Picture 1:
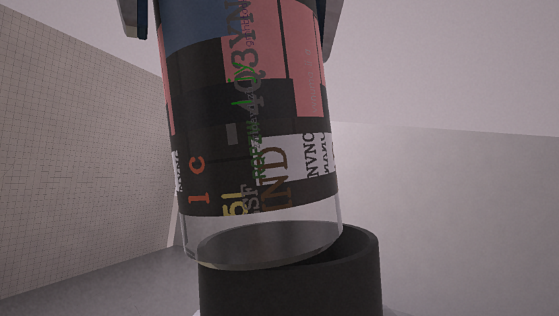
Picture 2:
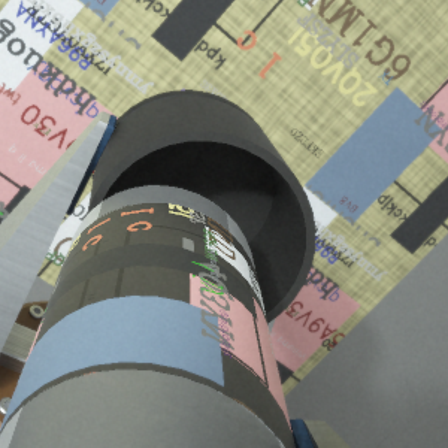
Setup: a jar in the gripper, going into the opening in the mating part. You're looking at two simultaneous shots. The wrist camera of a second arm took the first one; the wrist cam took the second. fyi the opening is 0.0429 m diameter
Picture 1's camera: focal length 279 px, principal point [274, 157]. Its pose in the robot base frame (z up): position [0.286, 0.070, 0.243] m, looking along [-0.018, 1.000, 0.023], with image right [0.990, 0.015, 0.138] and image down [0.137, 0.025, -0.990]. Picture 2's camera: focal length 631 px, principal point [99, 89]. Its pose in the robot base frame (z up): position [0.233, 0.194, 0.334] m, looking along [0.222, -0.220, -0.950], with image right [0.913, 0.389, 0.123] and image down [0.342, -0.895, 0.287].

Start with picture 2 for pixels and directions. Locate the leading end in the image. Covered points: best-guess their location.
[159, 268]
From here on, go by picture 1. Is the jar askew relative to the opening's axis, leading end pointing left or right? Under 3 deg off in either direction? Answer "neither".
Right
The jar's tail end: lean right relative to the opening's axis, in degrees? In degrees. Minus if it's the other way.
-4
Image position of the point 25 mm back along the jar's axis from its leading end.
[252, 139]
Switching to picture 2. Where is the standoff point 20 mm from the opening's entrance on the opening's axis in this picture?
[210, 294]
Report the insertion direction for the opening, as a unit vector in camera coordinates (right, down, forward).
[0.05, -0.22, 0.98]
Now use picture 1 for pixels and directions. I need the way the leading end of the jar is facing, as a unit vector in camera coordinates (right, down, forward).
[0.12, 0.99, 0.01]
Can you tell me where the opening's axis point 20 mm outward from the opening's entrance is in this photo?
[282, 163]
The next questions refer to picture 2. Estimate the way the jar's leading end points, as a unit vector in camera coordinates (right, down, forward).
[0.13, -0.22, 0.97]
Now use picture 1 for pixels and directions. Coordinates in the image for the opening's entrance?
[286, 237]
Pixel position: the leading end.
[265, 241]
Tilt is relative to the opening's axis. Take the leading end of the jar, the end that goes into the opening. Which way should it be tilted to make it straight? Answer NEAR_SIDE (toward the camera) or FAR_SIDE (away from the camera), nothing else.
NEAR_SIDE
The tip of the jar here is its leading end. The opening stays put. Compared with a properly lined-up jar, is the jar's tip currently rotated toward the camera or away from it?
The tip is rotated 2° away from the camera.
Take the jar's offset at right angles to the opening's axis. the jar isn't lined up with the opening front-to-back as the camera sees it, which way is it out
forward, toward the camera
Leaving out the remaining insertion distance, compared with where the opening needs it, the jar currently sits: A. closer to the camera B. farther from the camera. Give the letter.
A
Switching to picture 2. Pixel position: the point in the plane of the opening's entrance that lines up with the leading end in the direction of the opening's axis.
[159, 264]
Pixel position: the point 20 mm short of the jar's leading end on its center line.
[155, 325]
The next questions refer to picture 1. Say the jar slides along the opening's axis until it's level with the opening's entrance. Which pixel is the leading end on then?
[265, 247]
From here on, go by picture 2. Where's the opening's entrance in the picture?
[199, 242]
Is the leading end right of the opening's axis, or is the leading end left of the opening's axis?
Left
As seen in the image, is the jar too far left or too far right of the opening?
Too far left
